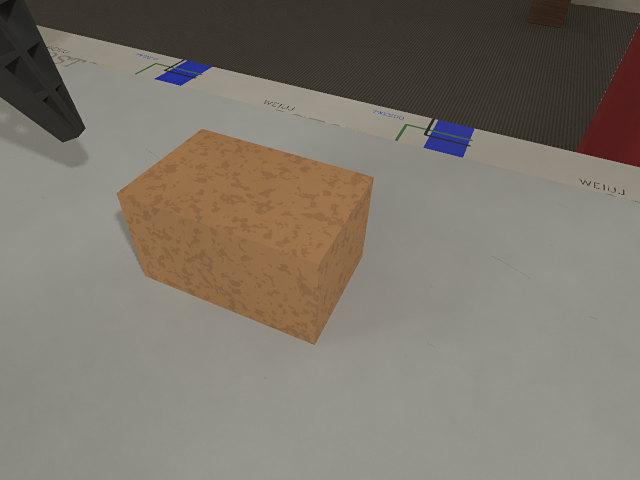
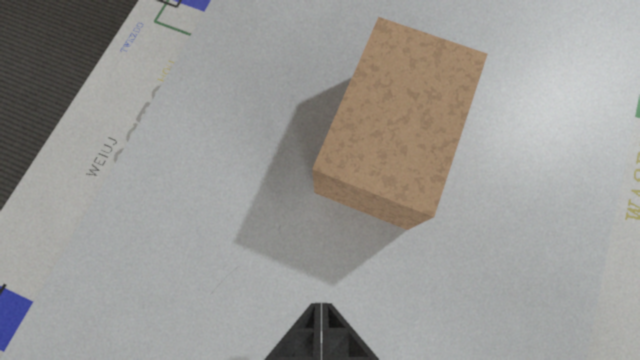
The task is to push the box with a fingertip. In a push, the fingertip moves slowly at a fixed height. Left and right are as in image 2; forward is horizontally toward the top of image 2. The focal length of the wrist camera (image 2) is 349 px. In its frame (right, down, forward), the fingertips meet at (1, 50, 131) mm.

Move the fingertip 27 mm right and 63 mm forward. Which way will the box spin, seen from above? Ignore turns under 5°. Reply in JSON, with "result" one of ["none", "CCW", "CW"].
{"result": "none"}

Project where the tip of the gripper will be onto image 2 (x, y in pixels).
(385, 154)
